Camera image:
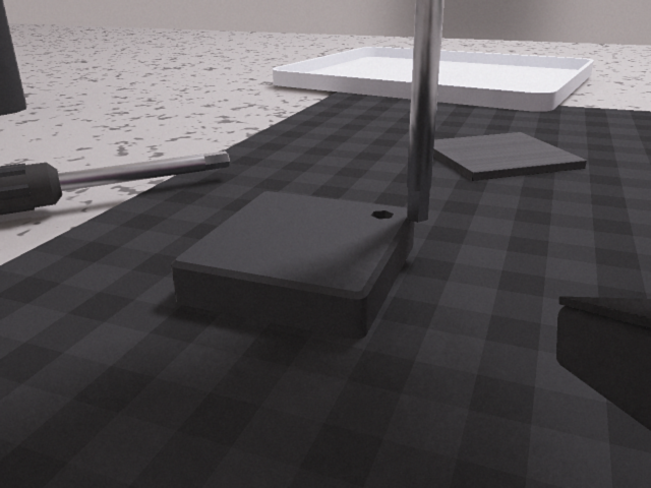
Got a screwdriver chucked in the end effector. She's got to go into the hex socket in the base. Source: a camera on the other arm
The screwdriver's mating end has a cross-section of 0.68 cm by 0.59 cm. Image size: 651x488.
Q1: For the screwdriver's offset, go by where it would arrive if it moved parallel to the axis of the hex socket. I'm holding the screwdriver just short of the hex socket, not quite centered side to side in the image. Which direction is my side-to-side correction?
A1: Leftward.
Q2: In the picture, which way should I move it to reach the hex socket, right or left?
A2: left
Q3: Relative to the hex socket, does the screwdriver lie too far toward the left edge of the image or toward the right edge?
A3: It lies too far toward the right edge.
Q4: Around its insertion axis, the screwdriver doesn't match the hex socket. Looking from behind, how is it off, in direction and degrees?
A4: Counter-clockwise by 15°
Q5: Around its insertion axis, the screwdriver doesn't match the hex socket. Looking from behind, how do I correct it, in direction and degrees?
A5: Clockwise by 15°
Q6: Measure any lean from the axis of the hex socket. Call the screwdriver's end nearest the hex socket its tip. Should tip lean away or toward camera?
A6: toward
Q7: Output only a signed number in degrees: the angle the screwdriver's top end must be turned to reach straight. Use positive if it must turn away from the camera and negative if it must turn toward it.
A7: 5
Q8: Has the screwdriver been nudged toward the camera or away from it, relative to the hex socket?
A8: Toward it
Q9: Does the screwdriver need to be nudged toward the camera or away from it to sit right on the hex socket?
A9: Away from it
